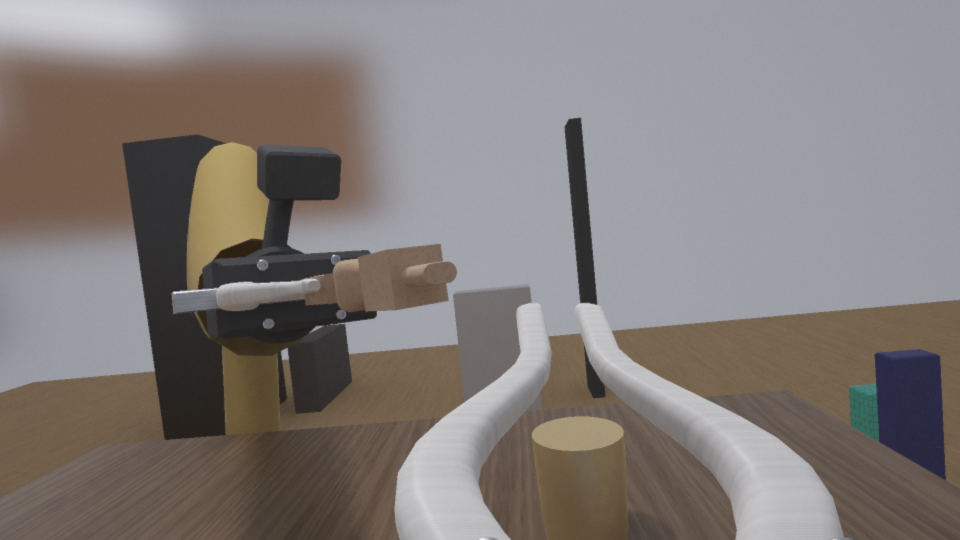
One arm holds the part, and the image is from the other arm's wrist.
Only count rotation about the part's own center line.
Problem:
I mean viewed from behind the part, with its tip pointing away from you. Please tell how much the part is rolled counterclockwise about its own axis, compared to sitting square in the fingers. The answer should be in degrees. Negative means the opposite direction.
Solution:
-2
